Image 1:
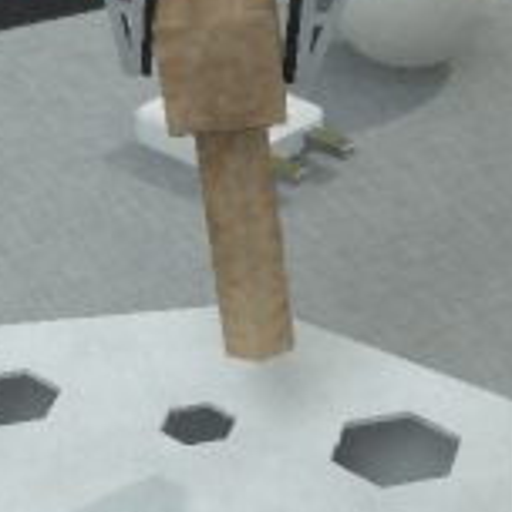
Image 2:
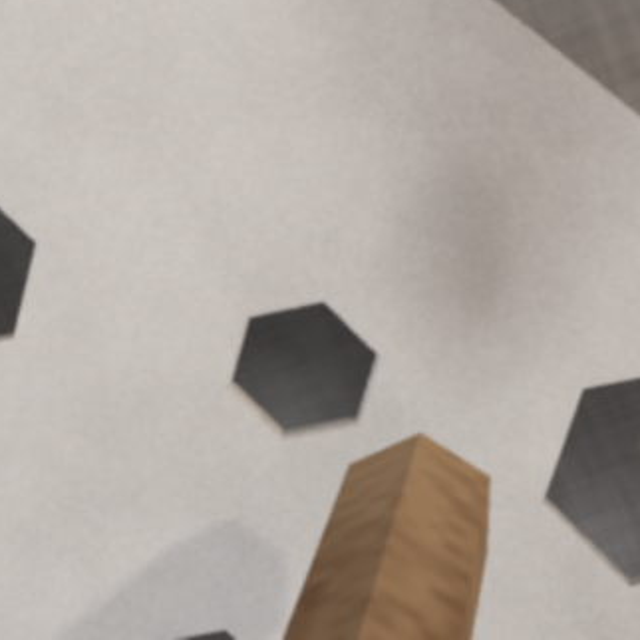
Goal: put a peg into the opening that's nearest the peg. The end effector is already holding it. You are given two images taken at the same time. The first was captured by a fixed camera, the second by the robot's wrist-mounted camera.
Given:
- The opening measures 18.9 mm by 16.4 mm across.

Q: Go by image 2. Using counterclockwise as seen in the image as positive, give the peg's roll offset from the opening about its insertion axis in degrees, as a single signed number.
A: 15
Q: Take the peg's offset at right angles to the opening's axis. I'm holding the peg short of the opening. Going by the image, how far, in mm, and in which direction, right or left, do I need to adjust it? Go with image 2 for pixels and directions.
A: 15.4 mm, left
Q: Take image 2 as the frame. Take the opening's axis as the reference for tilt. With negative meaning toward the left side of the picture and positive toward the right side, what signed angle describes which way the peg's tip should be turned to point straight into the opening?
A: -6°
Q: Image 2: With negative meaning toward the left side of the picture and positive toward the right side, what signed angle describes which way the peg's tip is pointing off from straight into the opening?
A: +6°
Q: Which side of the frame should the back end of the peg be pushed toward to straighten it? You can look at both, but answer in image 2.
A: Right
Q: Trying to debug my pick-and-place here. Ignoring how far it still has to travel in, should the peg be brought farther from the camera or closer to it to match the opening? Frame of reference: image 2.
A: Closer
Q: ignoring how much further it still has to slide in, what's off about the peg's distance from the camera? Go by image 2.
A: it's too far
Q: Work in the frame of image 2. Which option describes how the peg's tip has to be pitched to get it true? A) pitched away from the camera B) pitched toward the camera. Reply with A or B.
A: B
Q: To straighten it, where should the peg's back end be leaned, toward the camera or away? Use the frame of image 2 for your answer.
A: It should be leaned away from the camera.
